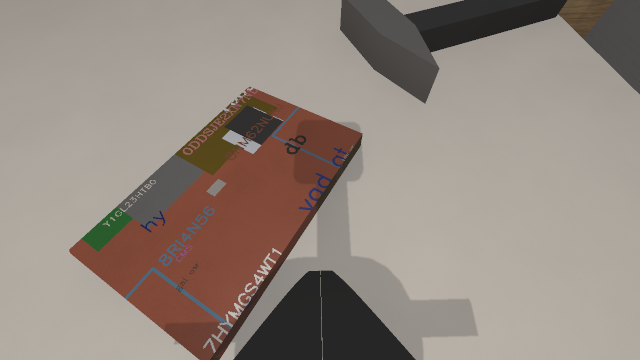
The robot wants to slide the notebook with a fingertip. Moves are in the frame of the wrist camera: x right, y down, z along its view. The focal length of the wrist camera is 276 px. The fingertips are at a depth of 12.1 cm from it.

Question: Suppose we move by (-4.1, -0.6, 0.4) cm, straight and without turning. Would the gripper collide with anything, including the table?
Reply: Yes.

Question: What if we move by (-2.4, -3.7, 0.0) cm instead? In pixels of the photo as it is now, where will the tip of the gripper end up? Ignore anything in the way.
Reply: (265, 191)
